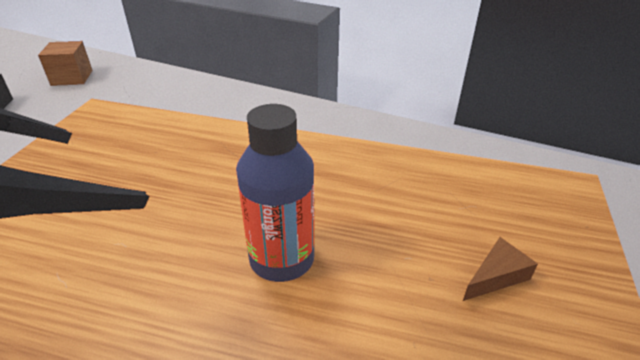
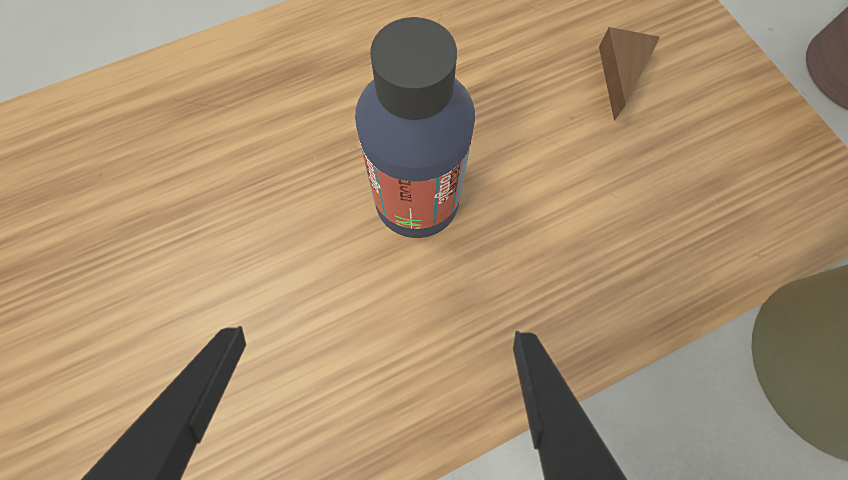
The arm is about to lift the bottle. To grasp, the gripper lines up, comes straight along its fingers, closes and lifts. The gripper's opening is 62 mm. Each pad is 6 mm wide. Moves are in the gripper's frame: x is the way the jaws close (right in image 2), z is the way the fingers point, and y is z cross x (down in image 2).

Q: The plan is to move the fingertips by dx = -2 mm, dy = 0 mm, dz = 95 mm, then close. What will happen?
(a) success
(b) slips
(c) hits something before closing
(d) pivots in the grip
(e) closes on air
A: b

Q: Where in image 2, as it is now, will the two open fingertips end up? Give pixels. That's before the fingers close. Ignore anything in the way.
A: [319, 170] and [473, 173]
